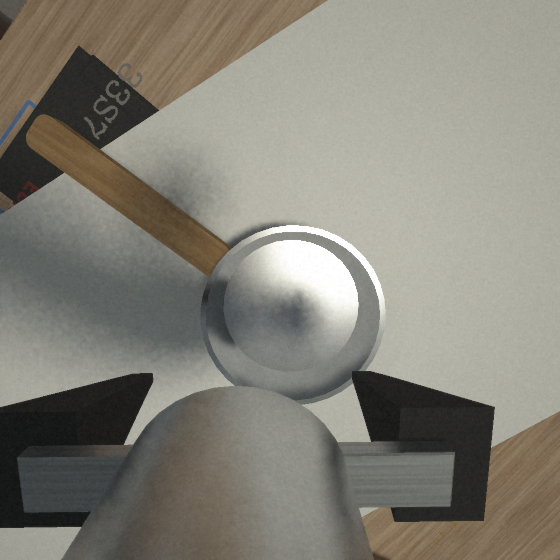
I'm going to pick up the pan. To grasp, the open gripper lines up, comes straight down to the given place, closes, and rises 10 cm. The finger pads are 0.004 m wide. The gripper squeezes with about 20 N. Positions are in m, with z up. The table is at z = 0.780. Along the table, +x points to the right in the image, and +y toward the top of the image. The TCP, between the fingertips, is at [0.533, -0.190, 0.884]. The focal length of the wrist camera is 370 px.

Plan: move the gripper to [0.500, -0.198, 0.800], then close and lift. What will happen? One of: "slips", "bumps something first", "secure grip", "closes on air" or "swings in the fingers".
swings in the fingers

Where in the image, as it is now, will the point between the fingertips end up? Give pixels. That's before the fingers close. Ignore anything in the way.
[210, 335]

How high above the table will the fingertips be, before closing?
0.020 m

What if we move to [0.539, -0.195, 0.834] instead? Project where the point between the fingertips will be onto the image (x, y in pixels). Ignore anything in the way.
[267, 348]

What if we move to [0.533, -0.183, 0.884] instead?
[252, 362]

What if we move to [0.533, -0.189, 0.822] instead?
[258, 333]

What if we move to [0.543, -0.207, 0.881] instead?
[274, 408]

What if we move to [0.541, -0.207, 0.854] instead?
[271, 383]

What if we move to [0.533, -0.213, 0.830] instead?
[258, 374]

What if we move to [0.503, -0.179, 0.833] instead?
[205, 322]
